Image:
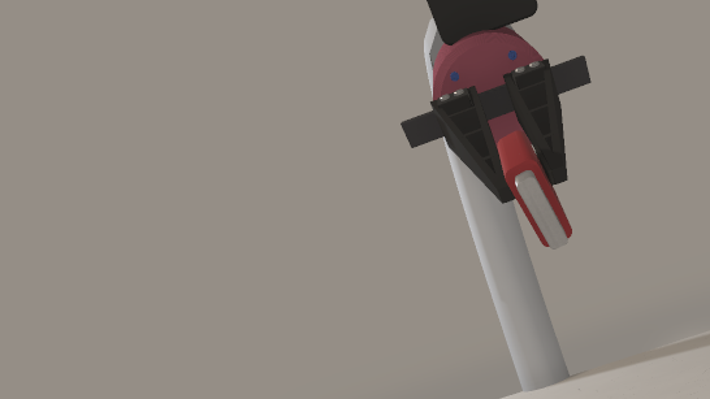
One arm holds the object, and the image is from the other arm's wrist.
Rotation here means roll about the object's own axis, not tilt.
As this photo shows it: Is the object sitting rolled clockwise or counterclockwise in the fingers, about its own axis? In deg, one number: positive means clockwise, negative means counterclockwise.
-9

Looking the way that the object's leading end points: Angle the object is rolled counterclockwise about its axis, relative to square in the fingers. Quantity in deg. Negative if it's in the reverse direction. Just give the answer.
-9

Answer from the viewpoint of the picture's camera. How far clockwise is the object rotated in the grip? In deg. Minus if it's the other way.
-9

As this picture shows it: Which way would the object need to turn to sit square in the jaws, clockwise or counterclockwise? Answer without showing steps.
clockwise
